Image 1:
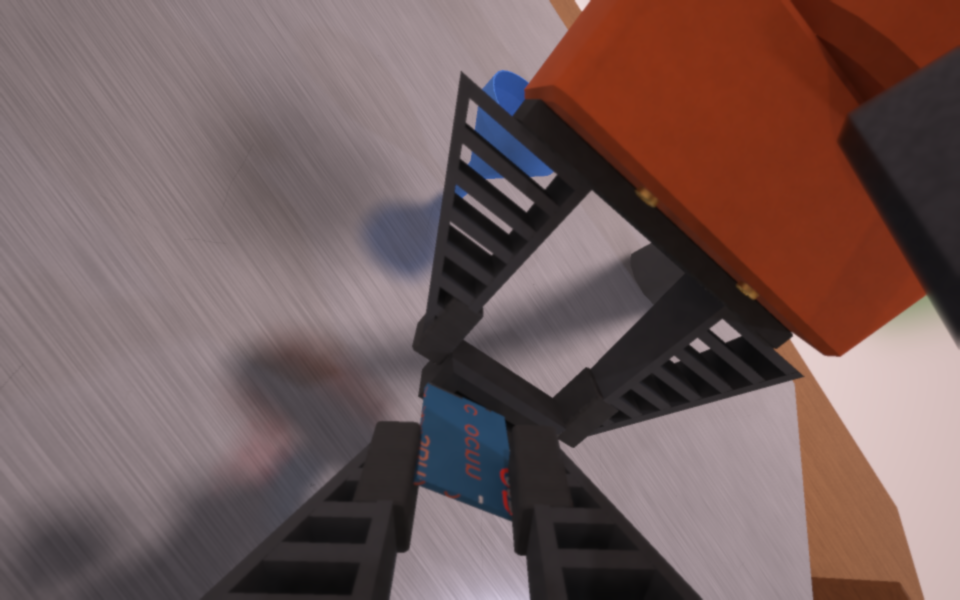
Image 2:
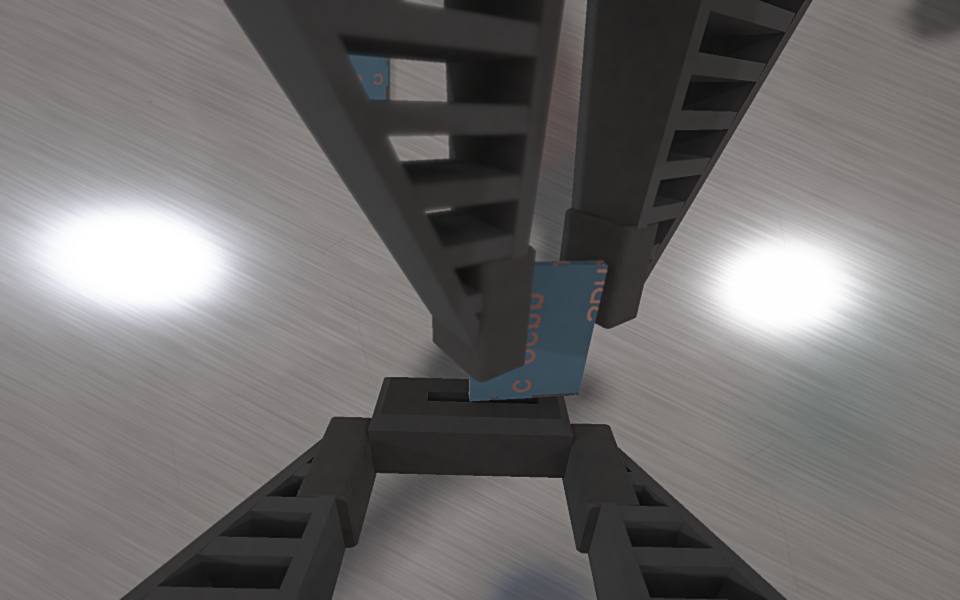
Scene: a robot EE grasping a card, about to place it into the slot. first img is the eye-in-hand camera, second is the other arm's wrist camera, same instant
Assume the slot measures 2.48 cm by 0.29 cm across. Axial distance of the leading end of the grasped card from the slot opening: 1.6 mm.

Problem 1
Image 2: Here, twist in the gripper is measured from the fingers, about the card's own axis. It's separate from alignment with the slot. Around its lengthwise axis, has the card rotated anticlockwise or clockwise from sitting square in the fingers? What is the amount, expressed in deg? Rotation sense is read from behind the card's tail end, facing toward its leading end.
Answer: Clockwise, 29°
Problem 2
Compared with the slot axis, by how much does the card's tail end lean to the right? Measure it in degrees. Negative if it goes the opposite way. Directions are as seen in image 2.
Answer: 1
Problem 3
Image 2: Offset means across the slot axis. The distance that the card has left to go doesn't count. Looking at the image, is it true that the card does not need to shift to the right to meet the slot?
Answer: Yes
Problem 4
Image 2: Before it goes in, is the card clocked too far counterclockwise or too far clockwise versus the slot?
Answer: counterclockwise
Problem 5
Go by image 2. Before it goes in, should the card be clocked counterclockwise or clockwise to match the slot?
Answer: clockwise
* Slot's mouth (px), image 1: (488, 414)
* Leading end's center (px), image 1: (465, 402)
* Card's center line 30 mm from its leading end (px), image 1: (467, 493)
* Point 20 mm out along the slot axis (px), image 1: (494, 470)
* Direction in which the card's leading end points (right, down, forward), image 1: [-0.05, -0.40, 0.92]
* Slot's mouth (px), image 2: (483, 397)
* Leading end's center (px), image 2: (523, 395)
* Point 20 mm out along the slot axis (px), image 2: (486, 322)
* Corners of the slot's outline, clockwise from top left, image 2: (427, 391), (538, 394), (539, 404), (426, 400)
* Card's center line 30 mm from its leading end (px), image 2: (540, 273)
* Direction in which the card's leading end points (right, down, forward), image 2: [-0.04, 0.85, 0.52]
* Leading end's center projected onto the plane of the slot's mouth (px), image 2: (523, 400)
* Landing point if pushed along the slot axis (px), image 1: (465, 398)
